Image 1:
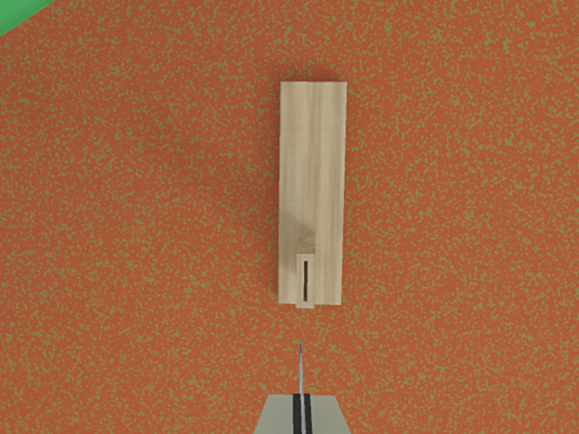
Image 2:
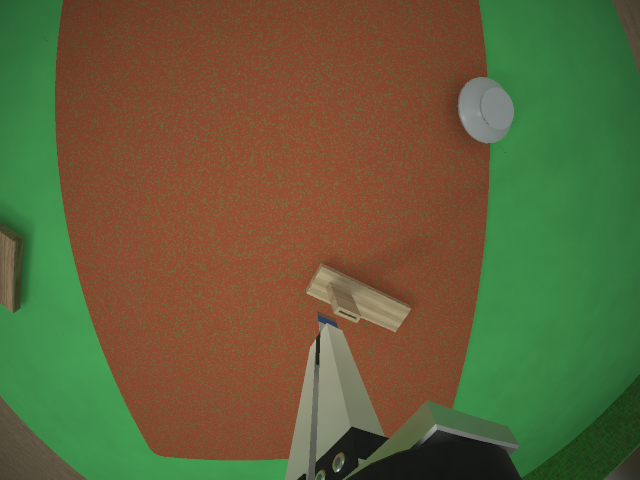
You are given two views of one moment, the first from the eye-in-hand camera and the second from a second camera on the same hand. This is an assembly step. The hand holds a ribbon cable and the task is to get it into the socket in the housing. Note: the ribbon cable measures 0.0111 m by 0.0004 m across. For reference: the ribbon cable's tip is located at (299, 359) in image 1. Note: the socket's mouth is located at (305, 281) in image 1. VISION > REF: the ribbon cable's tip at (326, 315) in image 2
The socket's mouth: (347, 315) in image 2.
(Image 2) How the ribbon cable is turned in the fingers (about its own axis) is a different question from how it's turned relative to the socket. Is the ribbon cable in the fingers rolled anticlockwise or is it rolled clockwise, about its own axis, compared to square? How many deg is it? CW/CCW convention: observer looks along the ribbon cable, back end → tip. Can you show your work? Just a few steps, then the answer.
Across its tip, its midline runs from (316, 311) to (335, 319)
Square in the fingers, that would run from (316, 311) to (335, 319)
So it's rolled about 0°
Final answer: 0 degrees

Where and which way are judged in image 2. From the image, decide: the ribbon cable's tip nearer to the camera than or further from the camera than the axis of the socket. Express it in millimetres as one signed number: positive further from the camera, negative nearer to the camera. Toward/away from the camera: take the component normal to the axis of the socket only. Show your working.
Image 2: tip at (326, 315), socket at (347, 315)
Image 1: tip at (299, 359), socket at (305, 281)
Let g be the gap along the axis, d the offset away from image 2's camera, and s the offset to the right in image 2
s ≈ -11.1 mm
In image 2 it looks -3.9 mm out along the axis: 0.52 g + 0.85 d + 0.05 s = -3.9
In image 1 it looks 20.5 mm out along the axis: 0.25 g - 0.72 d - 0.65 s = 20.5
Solving: g = 15.1 mm, d = -13.2 mm
Final answer: -13.2

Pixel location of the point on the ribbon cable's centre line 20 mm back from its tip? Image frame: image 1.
(301, 391)

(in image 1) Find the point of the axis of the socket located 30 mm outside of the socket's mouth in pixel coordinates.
(303, 313)

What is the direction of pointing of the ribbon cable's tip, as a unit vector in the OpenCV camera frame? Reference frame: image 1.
[0.00, -0.15, 0.99]

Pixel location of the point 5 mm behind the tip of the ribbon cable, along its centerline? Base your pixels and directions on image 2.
(327, 320)

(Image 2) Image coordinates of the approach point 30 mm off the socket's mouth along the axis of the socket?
(359, 344)

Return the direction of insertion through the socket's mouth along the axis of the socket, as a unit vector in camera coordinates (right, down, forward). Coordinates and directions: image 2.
[-0.11, -0.27, 0.96]

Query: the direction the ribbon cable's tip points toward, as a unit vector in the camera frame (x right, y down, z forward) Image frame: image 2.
[-0.09, -0.30, 0.95]

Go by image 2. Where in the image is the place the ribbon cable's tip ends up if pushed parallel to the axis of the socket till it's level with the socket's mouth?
(322, 302)

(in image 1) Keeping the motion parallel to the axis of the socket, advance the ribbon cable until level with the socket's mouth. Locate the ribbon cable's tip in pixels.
(300, 339)

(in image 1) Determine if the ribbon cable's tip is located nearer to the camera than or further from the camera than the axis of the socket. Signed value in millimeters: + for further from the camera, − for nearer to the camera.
17.3

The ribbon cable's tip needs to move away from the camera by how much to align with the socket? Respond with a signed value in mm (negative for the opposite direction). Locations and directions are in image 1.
-17.3
